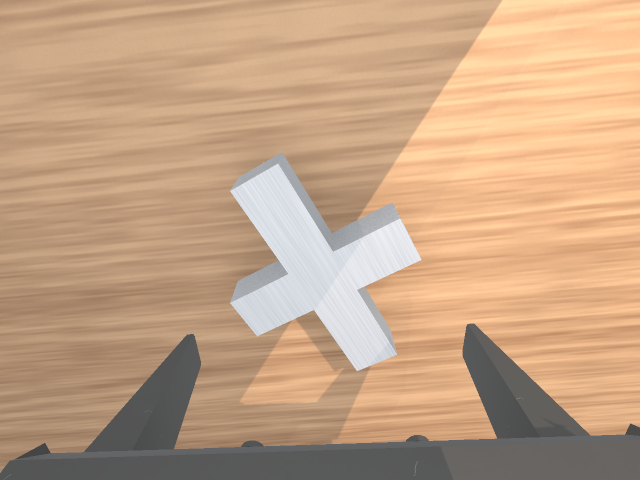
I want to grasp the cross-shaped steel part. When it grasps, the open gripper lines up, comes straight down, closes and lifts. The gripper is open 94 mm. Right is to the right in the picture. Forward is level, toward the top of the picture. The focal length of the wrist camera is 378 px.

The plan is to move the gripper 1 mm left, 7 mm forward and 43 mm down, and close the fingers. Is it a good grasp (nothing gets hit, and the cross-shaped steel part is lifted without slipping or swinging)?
Yes.
